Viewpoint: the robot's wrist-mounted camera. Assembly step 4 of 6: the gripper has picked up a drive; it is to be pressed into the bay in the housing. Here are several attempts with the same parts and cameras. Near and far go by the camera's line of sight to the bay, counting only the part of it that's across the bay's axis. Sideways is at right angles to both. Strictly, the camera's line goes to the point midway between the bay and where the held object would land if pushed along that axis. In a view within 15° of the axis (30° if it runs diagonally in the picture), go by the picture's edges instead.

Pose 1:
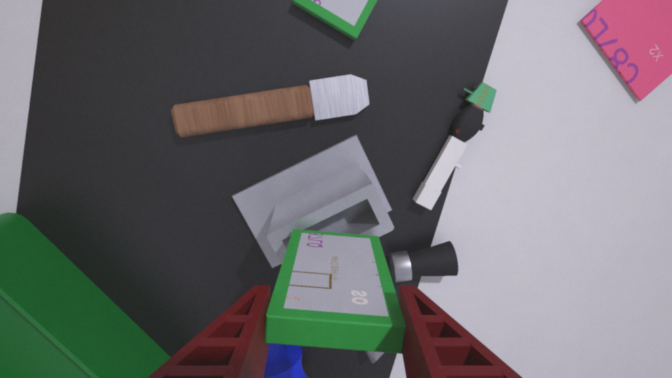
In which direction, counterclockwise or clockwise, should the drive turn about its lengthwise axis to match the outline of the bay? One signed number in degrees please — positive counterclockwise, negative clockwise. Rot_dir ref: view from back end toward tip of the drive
31

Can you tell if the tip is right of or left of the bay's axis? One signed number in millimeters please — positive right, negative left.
1.0

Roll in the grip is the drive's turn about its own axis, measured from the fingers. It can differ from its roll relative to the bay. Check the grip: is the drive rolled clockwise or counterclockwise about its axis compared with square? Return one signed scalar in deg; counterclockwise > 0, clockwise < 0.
-5

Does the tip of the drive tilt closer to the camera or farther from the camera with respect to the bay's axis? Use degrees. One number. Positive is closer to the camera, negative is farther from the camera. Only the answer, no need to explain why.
-1

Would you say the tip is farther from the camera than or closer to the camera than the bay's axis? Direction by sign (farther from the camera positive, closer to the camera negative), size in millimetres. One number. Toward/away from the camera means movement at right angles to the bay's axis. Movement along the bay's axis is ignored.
3.0
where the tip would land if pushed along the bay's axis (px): [334, 238]

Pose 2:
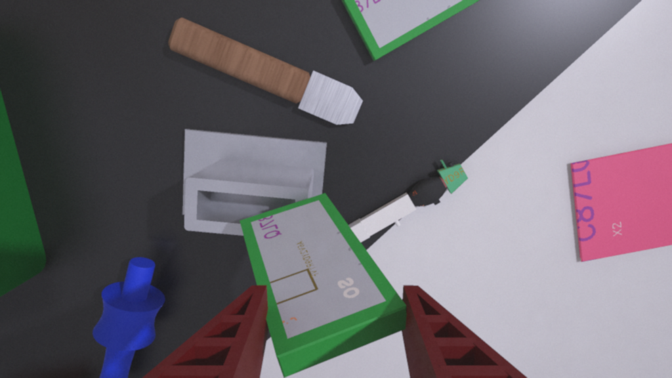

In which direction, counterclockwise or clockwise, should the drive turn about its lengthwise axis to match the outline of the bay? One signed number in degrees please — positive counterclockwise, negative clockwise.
-19

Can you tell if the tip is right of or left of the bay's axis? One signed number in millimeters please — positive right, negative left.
15.7

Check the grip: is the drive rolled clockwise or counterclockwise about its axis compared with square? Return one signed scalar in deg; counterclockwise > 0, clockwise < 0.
11

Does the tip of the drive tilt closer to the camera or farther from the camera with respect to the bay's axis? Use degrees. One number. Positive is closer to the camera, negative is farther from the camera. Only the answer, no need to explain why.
1
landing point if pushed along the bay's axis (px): [286, 210]

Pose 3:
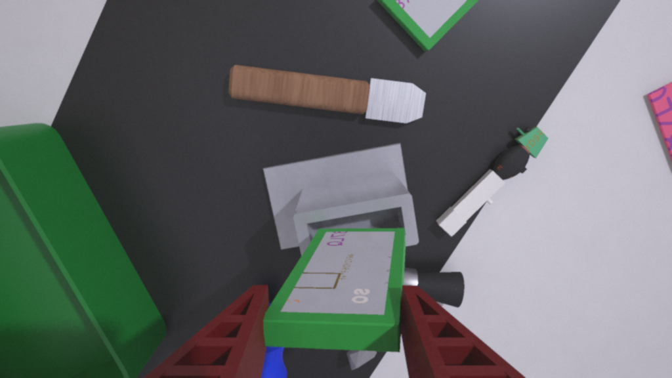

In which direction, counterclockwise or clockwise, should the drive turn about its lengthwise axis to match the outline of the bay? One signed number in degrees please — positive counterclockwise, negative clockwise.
7

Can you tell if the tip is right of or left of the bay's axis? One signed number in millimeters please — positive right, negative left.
1.8

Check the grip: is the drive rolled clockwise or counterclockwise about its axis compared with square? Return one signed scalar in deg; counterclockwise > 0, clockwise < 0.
4

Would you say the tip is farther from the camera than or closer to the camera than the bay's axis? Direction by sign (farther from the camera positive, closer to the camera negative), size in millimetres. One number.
2.6
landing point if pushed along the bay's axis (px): [361, 234]

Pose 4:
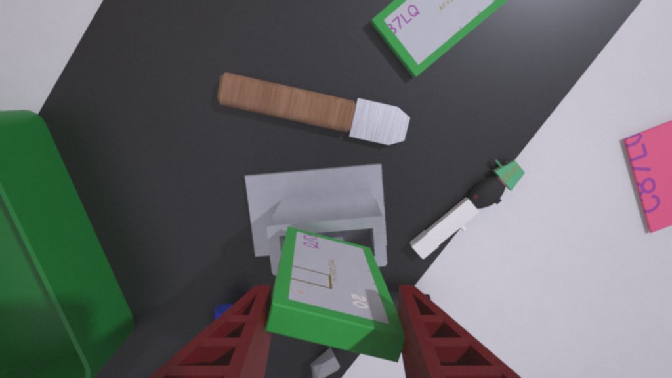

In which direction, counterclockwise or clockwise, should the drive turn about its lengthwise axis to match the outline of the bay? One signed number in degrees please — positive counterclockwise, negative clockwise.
21

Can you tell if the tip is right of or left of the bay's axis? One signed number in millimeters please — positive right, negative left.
-0.2

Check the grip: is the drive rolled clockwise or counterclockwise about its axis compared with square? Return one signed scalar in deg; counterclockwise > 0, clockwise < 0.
-16

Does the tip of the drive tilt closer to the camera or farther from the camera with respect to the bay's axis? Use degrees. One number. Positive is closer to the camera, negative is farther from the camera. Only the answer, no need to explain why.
-2

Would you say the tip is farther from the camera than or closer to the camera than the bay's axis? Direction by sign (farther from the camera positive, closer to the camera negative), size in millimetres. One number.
-2.2
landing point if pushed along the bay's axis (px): [327, 241]

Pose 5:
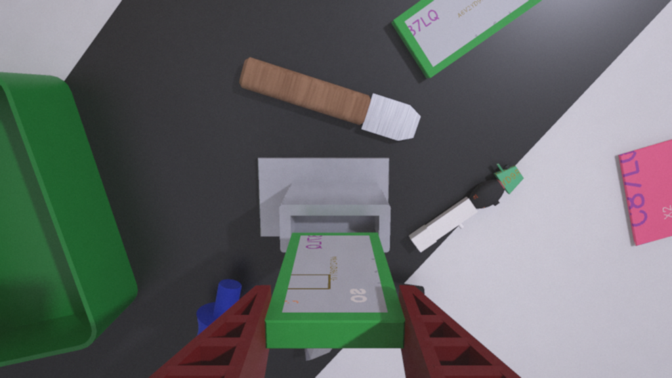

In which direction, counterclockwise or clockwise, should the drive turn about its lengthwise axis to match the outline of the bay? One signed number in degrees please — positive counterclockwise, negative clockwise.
0

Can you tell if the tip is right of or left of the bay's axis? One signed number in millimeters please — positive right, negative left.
0.0

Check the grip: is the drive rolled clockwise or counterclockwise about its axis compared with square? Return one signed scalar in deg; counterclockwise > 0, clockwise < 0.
0

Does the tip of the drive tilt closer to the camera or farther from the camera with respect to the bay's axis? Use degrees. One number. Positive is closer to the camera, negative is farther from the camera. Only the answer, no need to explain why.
0

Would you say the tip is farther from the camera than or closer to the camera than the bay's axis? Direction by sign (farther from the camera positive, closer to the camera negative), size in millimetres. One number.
0.0
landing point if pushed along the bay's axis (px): [334, 228]

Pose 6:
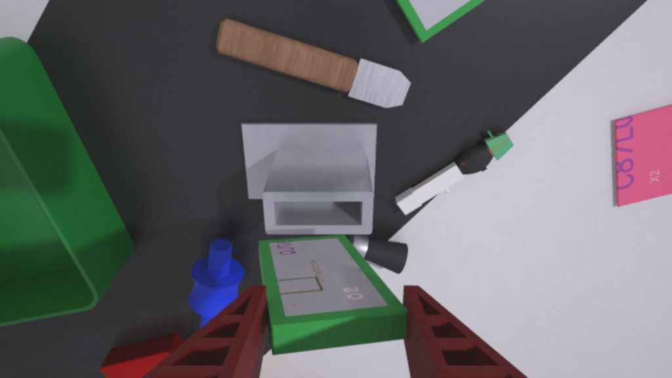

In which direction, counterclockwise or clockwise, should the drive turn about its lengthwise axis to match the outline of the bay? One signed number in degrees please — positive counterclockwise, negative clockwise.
1

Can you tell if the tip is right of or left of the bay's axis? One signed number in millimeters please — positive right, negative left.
-6.1

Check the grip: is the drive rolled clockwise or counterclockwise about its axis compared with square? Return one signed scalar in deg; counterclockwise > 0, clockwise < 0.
1

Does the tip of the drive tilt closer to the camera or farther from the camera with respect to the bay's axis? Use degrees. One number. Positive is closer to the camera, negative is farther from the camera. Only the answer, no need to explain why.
-18

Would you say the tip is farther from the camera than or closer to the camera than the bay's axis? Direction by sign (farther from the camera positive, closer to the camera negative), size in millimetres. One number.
2.4
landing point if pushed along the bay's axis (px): [305, 216]

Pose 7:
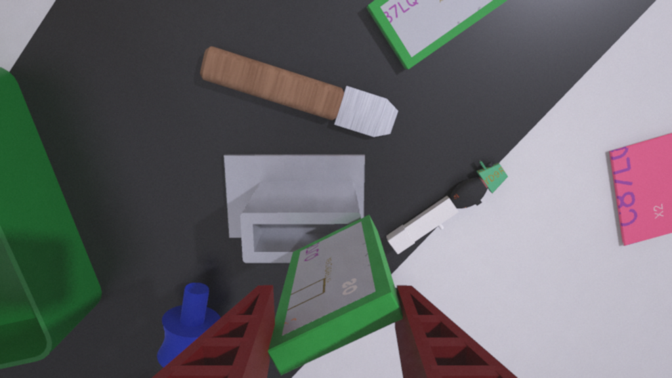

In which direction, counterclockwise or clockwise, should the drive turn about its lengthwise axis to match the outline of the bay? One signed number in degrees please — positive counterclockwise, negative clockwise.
-27

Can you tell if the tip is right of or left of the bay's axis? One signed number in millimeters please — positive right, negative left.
15.2

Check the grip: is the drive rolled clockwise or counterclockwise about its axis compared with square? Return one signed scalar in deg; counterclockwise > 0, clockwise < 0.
27

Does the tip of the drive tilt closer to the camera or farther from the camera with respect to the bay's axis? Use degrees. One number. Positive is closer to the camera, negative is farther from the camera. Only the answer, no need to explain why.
-4
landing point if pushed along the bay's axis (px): [334, 238]

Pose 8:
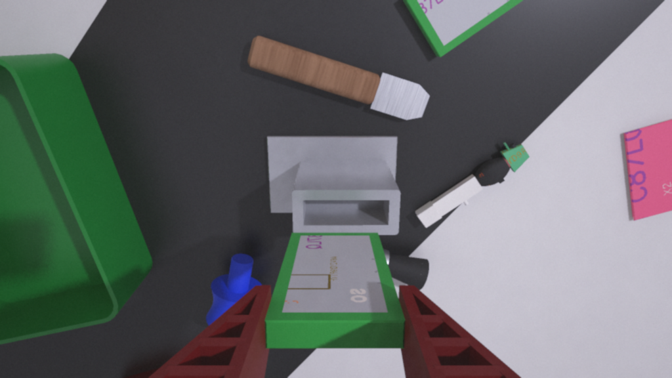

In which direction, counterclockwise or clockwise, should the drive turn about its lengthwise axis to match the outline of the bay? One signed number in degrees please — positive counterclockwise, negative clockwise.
0

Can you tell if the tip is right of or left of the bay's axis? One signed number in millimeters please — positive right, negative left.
-5.9

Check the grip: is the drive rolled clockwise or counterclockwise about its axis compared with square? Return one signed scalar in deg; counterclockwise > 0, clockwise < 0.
0

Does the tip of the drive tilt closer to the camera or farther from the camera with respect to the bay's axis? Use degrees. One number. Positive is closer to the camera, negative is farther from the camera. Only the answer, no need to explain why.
-7

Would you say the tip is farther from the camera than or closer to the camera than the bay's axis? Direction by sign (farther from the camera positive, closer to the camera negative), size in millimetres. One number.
2.4
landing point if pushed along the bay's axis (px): [334, 217]
